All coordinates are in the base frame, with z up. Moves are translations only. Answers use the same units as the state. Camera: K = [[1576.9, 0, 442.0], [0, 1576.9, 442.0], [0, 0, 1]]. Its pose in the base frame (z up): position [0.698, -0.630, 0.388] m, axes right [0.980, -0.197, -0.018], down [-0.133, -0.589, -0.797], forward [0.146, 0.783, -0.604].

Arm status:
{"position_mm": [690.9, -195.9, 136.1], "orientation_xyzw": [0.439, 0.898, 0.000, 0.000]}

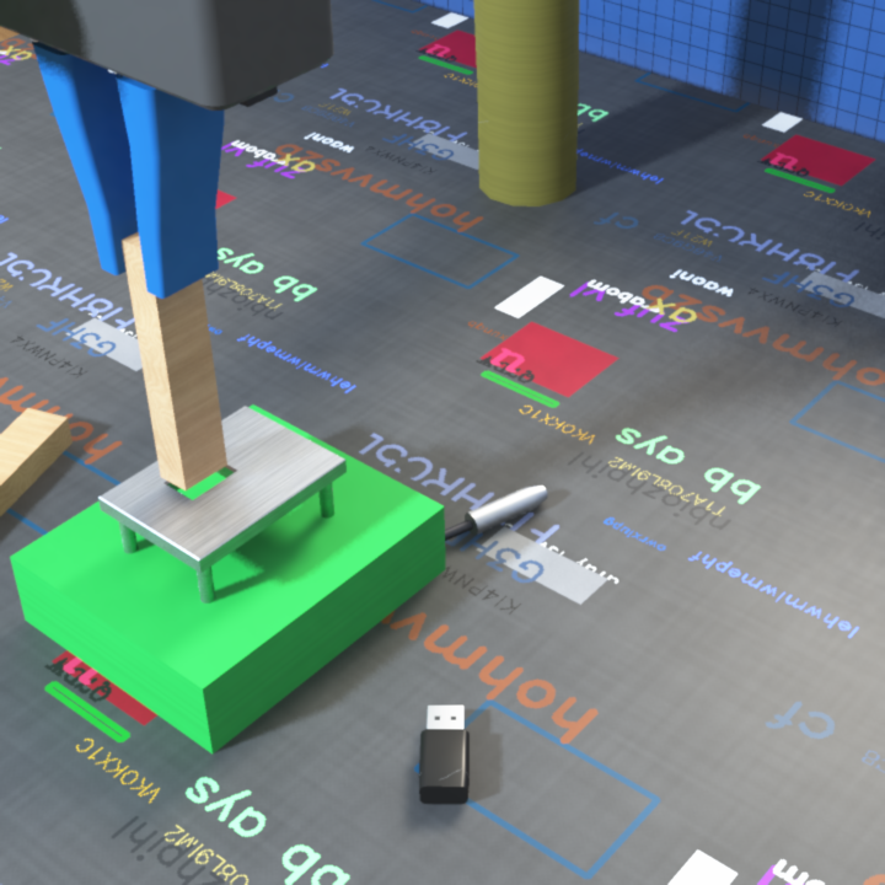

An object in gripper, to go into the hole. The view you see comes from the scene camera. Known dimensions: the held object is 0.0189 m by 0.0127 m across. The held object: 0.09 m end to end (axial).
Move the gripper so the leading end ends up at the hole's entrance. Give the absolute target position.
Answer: [692.7, -194.7, 132.3]
